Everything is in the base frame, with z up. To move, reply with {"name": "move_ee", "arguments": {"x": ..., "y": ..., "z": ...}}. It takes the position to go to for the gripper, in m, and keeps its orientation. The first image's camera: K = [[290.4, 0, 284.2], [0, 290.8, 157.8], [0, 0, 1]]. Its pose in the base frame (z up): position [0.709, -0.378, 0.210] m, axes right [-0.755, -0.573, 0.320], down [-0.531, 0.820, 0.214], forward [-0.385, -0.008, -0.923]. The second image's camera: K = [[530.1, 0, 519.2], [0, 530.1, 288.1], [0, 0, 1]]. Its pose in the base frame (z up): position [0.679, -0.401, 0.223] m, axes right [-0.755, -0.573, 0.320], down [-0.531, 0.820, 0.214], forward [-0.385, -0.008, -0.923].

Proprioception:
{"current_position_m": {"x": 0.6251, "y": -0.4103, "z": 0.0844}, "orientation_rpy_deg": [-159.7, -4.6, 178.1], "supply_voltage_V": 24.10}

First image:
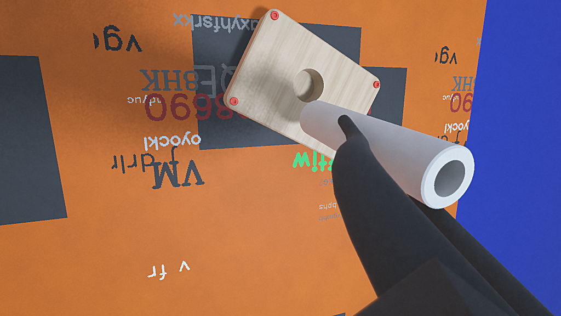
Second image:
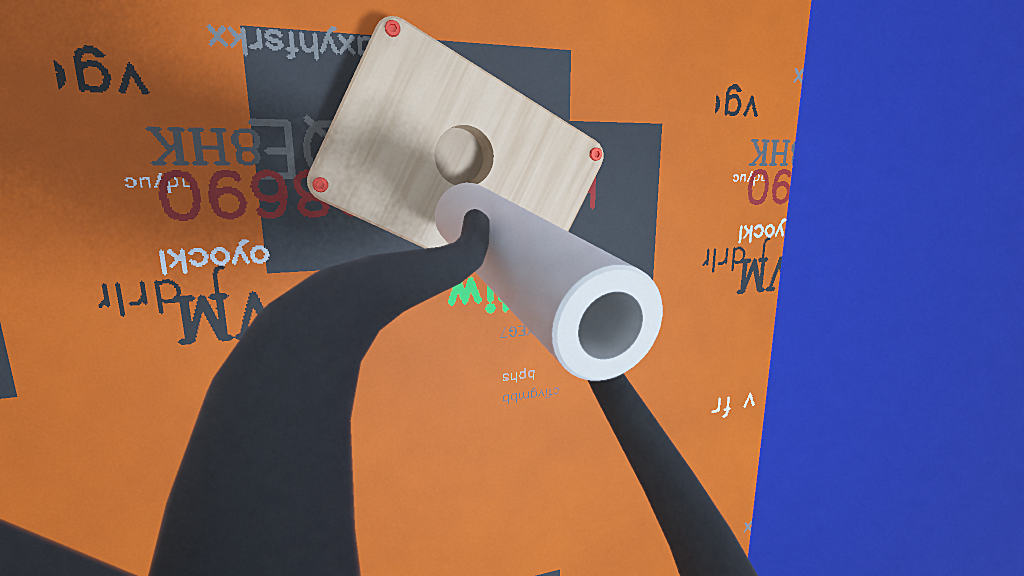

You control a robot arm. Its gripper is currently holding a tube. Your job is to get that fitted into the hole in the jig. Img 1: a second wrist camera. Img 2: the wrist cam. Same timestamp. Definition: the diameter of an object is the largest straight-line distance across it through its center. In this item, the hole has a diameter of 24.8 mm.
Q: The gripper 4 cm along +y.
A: {"name": "move_ee", "arguments": {"x": 0.6251, "y": -0.3703, "z": 0.0844}}
